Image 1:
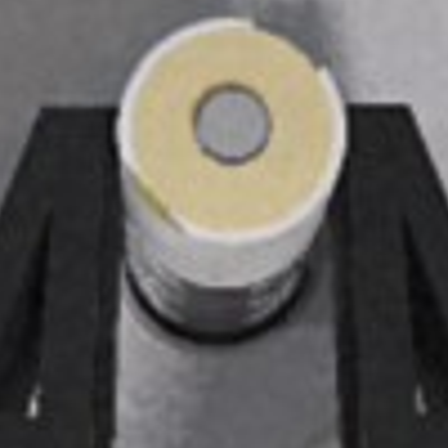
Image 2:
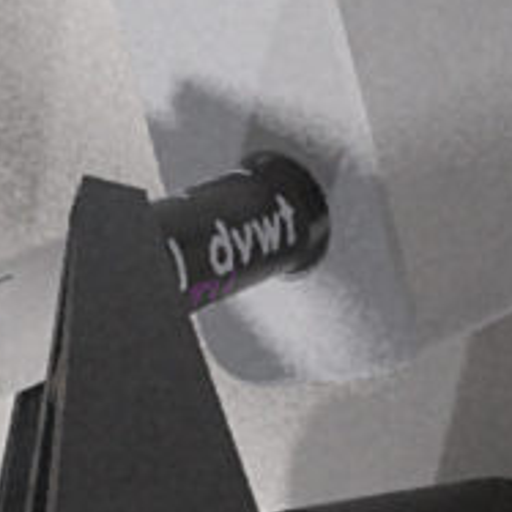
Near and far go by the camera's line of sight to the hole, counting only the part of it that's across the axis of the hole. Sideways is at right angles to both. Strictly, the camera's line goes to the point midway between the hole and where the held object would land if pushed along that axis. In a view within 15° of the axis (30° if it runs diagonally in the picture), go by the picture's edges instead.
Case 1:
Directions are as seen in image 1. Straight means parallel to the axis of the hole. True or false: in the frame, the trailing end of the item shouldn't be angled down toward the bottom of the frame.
True
